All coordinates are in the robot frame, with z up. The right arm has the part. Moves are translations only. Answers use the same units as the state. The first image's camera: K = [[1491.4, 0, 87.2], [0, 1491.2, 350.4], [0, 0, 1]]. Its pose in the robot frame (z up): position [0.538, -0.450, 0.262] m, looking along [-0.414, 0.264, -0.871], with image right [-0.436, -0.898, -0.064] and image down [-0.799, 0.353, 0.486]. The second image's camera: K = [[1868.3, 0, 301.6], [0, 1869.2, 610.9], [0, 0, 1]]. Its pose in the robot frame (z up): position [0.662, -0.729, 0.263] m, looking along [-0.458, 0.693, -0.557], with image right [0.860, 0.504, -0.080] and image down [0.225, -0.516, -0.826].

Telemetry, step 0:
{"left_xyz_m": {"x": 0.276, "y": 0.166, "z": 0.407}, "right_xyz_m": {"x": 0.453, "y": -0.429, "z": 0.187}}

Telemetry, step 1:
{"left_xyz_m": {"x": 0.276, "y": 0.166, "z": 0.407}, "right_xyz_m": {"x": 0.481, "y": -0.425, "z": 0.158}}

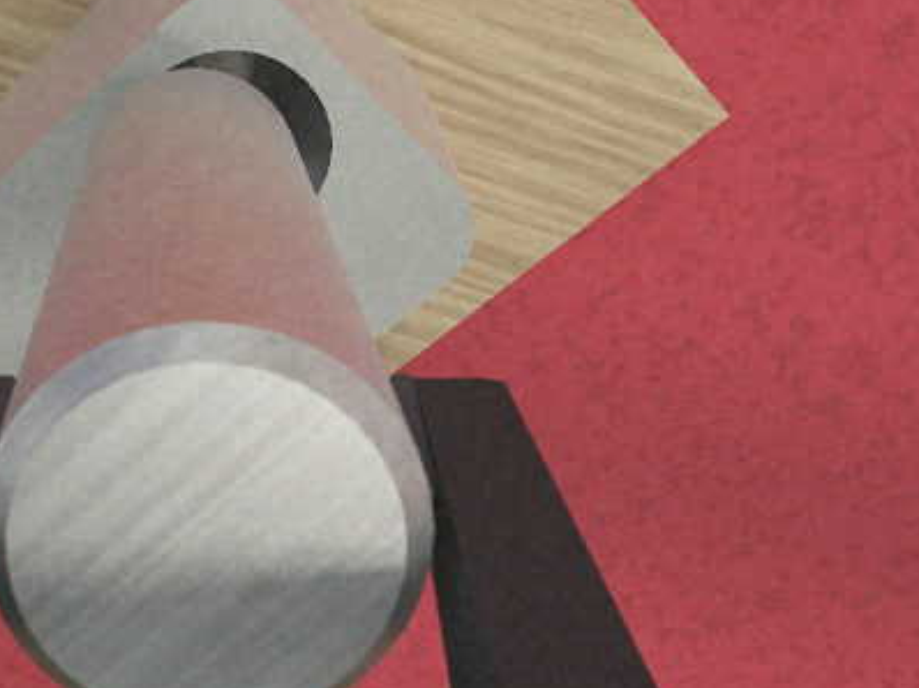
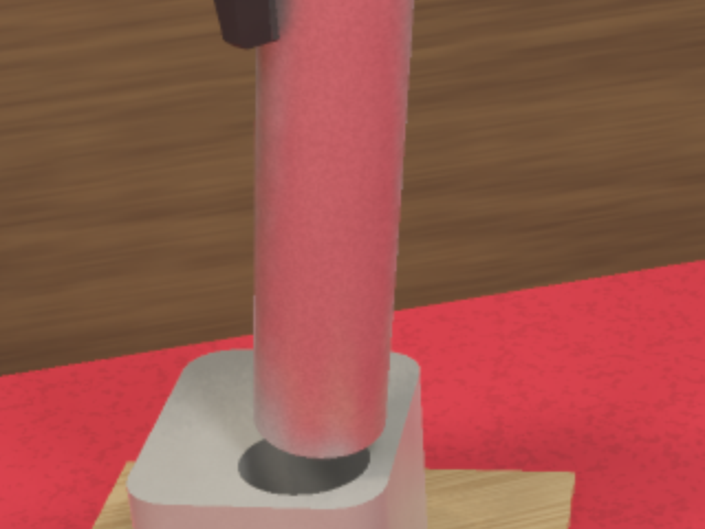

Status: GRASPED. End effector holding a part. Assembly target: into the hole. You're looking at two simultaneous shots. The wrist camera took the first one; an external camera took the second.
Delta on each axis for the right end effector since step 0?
{"x": 0.028, "y": 0.004, "z": -0.029}
